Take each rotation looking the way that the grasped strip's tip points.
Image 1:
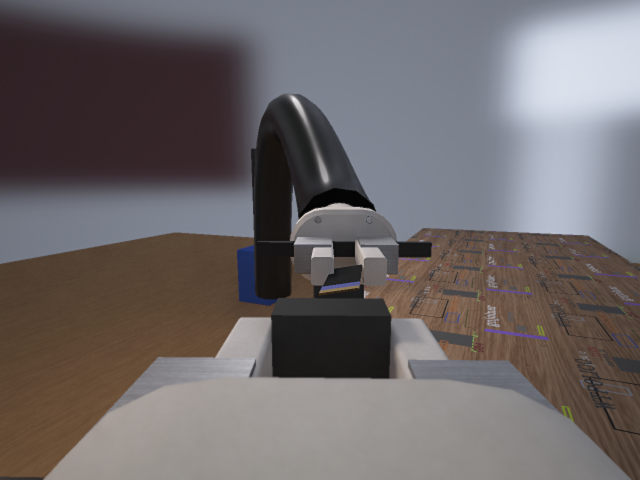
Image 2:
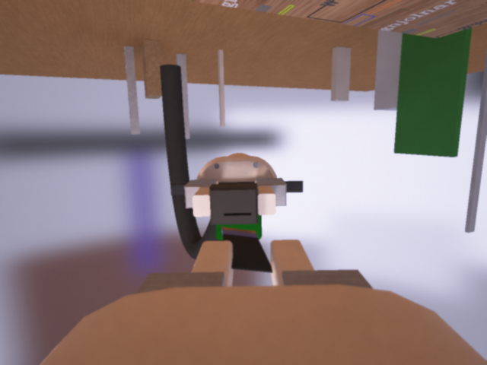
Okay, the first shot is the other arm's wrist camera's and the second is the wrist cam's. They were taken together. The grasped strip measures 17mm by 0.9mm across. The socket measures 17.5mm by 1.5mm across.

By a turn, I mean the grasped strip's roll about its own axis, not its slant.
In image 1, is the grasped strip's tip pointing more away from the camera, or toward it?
Toward

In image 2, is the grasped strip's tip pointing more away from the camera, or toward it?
Away

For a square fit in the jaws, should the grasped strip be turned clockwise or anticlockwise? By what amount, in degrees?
Anticlockwise, 11°

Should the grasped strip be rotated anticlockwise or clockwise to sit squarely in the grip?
Anticlockwise
